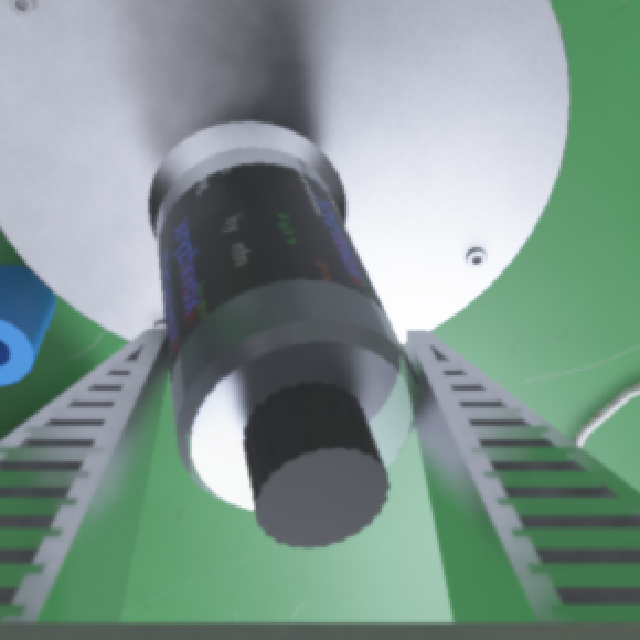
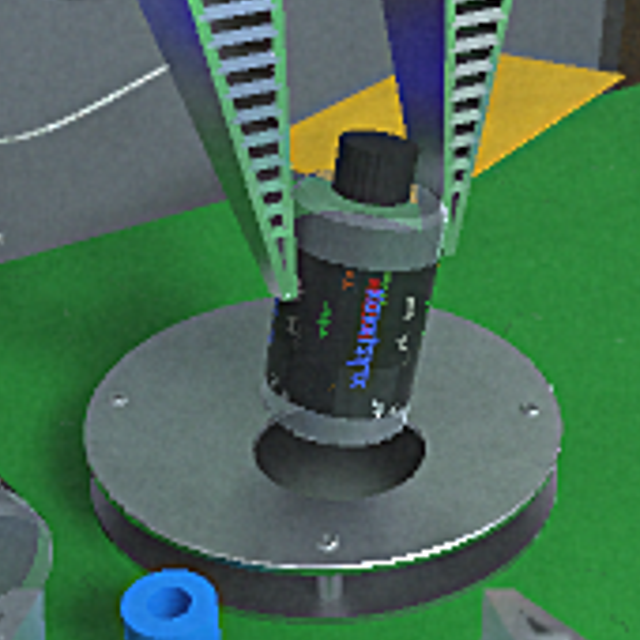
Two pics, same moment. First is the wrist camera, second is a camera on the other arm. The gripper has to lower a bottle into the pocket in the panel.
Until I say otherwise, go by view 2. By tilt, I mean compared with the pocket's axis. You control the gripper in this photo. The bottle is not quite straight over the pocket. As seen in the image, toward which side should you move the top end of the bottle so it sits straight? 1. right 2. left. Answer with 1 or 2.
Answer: 2
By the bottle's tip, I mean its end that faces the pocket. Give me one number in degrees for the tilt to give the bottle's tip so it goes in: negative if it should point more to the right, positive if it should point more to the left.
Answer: -10°
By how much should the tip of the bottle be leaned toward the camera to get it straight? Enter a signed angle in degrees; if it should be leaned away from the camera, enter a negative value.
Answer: -5°
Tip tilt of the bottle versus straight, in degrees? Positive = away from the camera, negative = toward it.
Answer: -5°
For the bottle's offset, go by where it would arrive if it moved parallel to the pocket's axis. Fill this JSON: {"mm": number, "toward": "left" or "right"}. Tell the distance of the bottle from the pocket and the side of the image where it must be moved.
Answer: {"mm": 1.4, "toward": "right"}
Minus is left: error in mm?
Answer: -1.4 mm
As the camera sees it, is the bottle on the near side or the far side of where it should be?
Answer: the far side
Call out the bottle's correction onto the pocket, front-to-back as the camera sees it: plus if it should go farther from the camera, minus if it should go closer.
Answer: -2.4 mm
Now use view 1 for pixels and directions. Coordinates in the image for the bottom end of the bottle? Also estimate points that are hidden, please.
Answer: (245, 222)
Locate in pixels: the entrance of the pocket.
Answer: (247, 212)
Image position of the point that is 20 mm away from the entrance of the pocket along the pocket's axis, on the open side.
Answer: (243, 266)
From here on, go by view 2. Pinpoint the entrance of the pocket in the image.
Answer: (338, 445)
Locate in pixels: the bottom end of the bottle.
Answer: (332, 411)
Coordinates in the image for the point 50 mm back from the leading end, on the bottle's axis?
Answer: (365, 223)
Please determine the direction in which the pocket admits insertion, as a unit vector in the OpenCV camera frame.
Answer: [0.04, 0.87, 0.49]
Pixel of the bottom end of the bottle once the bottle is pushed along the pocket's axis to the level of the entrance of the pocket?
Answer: (333, 440)
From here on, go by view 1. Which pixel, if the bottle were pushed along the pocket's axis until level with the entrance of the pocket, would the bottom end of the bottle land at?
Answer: (247, 200)
